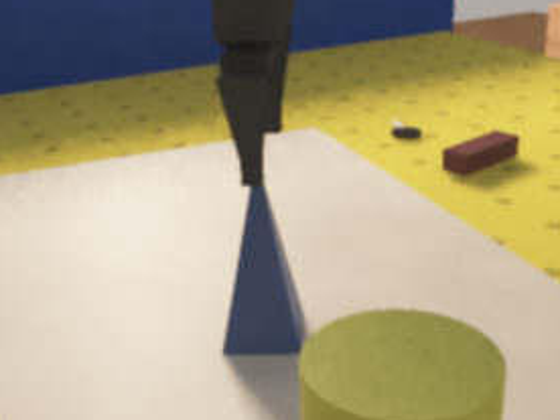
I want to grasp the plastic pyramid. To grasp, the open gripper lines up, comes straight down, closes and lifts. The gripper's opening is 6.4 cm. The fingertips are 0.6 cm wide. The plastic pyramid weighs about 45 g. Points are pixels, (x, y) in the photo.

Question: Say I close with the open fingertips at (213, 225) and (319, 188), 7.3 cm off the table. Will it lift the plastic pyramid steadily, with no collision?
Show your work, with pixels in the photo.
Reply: Way in: clear.
The fingers overlap it by 0.2 cm from their tips.
They meet a corner or a slope.
That's too steep for friction to hold.
Answer: No.
